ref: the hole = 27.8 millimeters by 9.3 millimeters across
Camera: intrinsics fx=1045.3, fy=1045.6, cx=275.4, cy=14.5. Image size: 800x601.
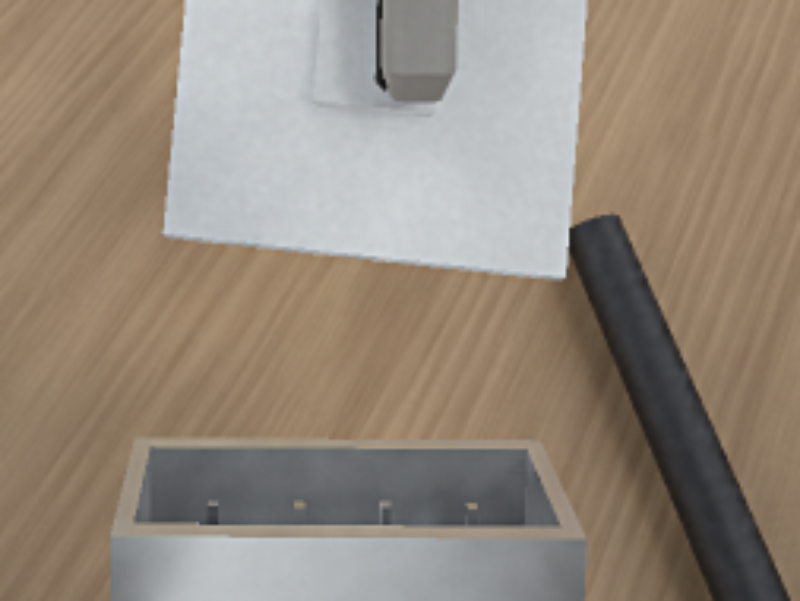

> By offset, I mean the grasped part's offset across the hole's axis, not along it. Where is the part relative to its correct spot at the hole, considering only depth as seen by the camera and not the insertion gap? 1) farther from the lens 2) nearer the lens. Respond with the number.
1
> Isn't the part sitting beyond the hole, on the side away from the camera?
Yes
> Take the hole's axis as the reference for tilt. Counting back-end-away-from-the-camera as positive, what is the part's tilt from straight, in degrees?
11 degrees
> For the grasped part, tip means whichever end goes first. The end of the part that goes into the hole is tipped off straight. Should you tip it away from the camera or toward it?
away
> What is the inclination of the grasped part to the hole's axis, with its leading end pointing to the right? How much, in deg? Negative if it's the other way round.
-4
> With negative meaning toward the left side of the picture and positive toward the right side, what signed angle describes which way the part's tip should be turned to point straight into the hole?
+4°
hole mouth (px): (342, 484)
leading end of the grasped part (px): (361, 249)
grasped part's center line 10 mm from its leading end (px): (373, 108)
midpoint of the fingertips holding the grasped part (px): (397, 69)
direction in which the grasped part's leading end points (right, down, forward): [-0.09, 0.99, -0.05]
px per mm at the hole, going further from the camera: 8.2
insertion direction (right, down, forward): [-0.01, 0.99, 0.13]
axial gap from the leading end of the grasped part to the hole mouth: 16 mm
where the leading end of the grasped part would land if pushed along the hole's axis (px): (357, 454)
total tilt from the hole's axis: 11°
